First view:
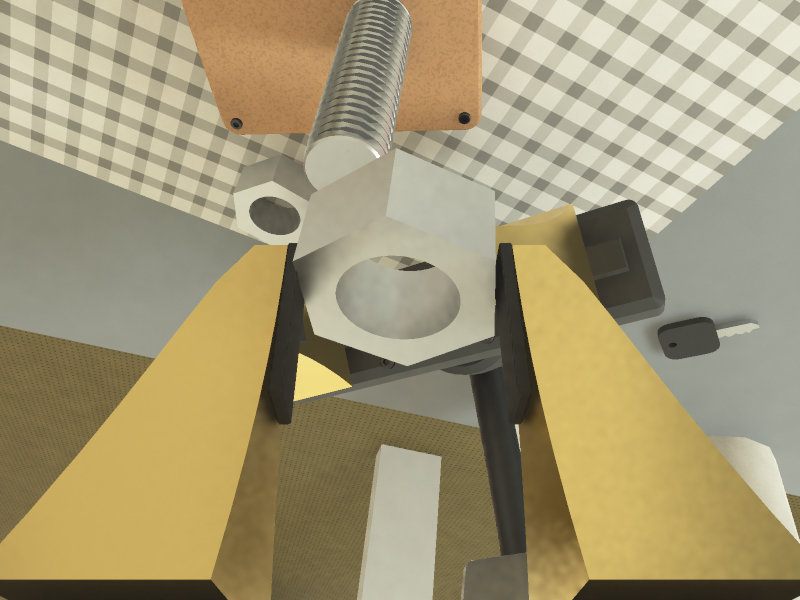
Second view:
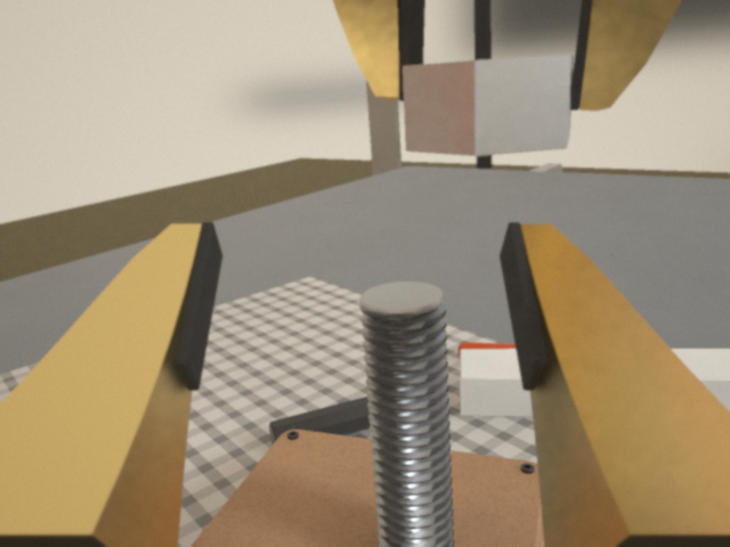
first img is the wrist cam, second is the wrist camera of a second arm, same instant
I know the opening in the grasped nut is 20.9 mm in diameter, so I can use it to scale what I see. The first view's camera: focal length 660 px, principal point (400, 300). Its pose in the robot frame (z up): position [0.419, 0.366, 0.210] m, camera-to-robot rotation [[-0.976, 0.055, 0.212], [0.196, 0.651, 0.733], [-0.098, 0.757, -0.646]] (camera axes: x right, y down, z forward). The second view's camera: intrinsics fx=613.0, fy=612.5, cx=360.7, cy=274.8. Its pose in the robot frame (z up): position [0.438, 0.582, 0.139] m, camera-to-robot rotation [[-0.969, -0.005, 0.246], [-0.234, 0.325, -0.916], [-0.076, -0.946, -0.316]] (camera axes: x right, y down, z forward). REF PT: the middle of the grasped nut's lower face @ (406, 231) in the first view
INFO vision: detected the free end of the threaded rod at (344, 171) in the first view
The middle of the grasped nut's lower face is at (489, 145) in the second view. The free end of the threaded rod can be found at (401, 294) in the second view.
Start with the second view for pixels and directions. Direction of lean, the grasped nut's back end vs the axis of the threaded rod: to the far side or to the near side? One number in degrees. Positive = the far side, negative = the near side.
1
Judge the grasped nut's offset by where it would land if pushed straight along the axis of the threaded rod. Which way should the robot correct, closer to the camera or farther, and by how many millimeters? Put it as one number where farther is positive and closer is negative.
-6.4 mm
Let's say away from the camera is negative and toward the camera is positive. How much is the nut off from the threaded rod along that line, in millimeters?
-6.4 mm
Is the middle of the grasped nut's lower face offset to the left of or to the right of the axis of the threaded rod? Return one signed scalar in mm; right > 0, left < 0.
20.1
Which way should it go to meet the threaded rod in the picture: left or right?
Left
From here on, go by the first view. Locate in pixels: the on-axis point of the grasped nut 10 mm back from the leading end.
(401, 270)
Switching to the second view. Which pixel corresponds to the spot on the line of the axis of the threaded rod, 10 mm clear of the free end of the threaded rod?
(399, 252)
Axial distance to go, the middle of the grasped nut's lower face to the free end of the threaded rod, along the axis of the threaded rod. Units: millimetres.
31.2 mm
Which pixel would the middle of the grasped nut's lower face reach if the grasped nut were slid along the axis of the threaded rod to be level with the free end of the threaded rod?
(490, 282)
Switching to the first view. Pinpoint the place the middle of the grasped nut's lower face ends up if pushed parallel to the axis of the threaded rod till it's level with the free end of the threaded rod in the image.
(419, 130)
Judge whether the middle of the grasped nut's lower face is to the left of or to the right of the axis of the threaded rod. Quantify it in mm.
14.7 mm right
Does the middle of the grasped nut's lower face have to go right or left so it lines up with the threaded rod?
left
